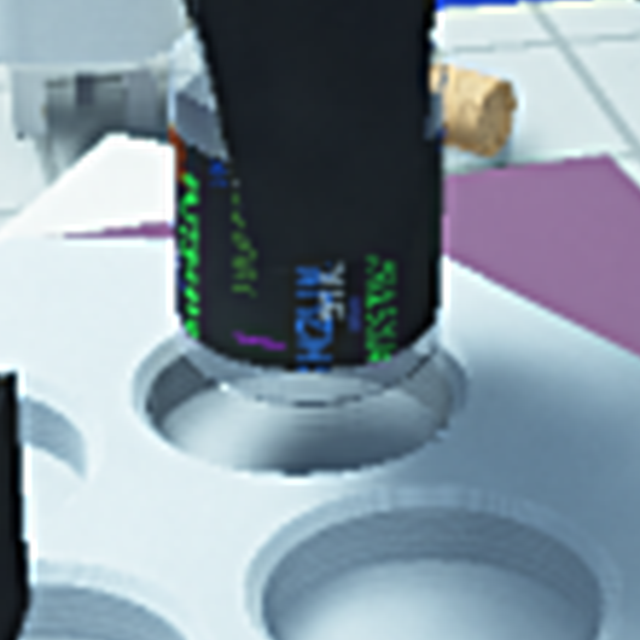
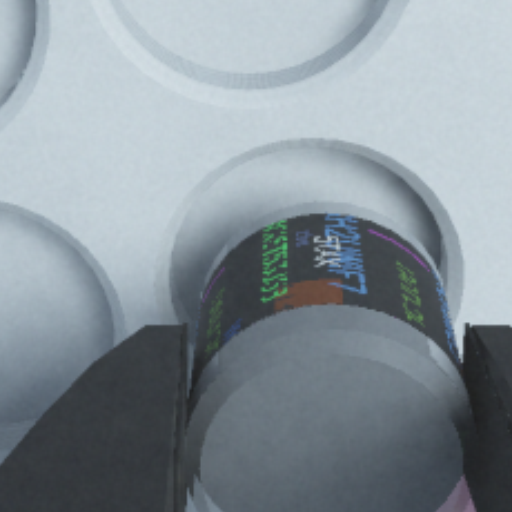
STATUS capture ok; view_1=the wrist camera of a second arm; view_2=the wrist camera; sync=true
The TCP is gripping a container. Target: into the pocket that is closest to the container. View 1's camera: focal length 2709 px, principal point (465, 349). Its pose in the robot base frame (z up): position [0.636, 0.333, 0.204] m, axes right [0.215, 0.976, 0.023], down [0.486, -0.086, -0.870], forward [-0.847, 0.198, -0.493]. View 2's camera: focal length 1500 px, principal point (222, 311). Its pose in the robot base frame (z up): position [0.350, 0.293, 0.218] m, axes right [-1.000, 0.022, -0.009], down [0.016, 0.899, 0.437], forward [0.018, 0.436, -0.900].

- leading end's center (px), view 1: (308, 344)
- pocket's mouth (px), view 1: (299, 386)
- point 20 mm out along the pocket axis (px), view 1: (298, 246)
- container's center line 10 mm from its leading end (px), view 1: (308, 276)
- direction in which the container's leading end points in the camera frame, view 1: [-0.03, 0.86, 0.52]
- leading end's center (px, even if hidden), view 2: (322, 310)
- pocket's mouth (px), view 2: (308, 285)
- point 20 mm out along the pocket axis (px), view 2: (315, 351)
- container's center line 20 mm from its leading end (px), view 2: (326, 380)
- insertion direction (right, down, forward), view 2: [0.01, -0.44, 0.90]
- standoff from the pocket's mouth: 5 mm
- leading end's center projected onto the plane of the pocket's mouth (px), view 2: (320, 294)
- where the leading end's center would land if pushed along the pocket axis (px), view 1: (308, 378)
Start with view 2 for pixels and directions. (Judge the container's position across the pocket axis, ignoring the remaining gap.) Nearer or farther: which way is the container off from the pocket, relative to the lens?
Farther
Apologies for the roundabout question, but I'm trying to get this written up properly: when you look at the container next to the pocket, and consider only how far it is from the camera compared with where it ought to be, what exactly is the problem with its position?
It's too far from the camera
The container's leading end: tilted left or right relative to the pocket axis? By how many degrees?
1° right
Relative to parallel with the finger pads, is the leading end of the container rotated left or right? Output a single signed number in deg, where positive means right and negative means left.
2
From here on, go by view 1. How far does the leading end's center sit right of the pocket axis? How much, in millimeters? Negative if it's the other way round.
1
